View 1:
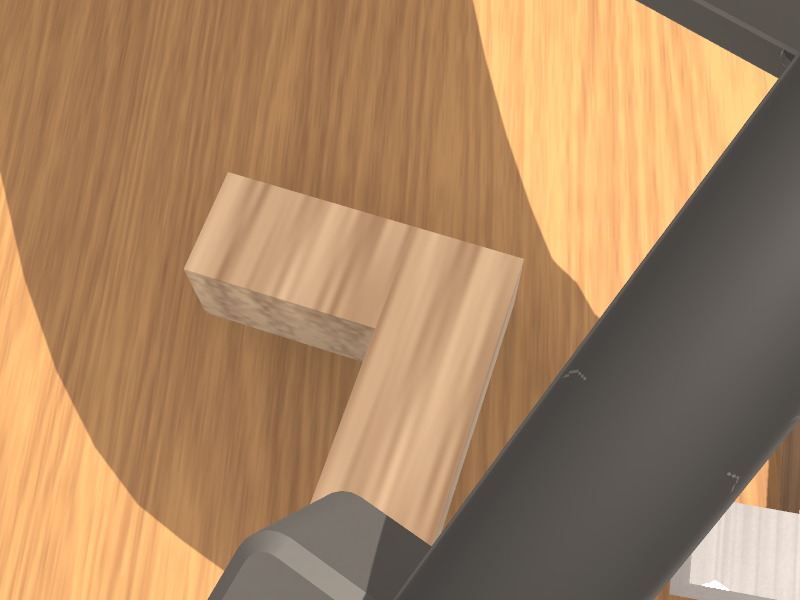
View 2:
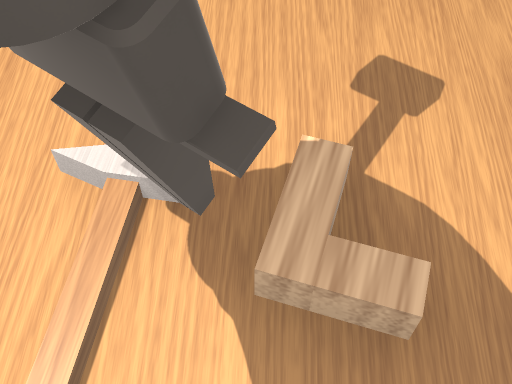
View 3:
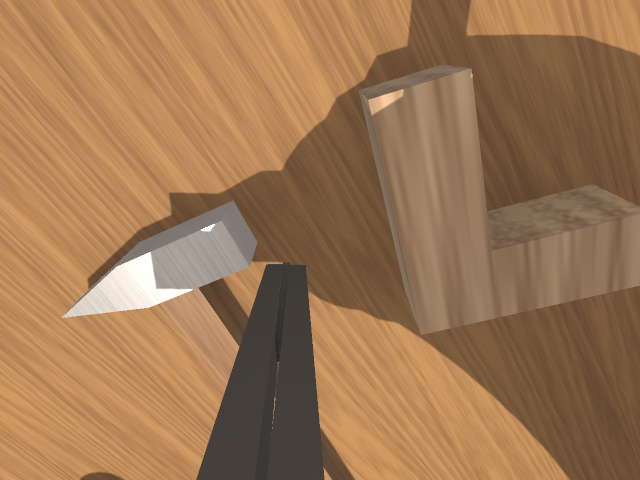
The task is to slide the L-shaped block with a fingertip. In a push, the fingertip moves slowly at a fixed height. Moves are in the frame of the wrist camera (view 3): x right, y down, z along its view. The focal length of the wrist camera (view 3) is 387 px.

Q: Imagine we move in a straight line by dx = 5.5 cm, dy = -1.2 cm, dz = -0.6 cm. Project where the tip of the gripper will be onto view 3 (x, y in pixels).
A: (438, 241)

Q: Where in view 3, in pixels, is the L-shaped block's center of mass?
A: (474, 222)

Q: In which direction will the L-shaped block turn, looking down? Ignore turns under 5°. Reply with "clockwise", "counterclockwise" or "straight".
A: straight
